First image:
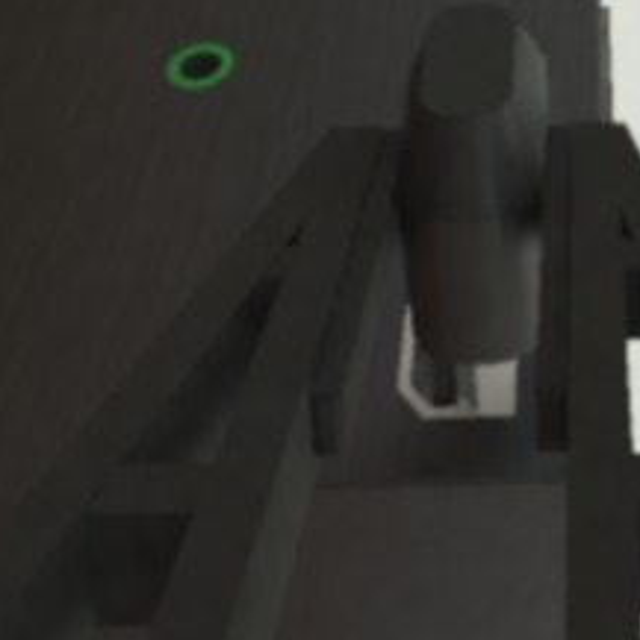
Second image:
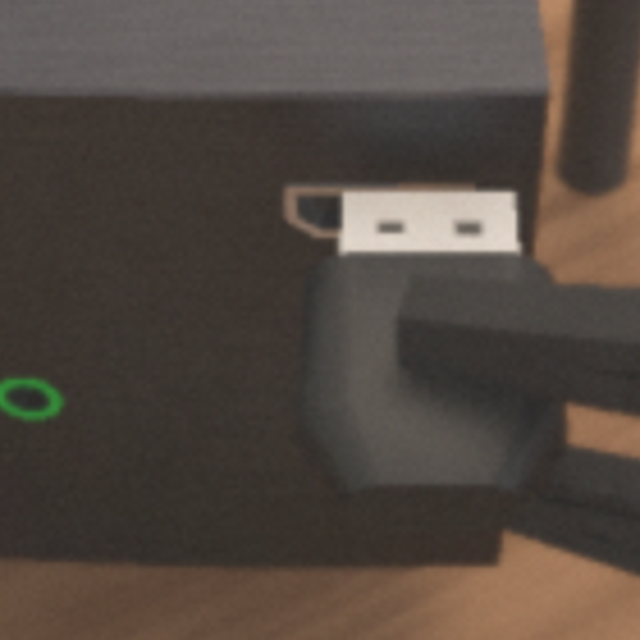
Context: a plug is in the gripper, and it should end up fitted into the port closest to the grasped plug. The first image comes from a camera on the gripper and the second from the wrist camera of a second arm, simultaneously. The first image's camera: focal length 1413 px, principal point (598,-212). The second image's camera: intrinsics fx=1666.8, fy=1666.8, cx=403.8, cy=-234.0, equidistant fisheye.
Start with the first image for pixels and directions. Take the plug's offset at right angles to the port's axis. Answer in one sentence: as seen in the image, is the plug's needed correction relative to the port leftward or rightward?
Its needed correction is leftward.

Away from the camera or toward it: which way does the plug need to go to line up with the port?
away

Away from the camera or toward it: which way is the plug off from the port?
toward

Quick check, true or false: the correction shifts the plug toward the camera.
False
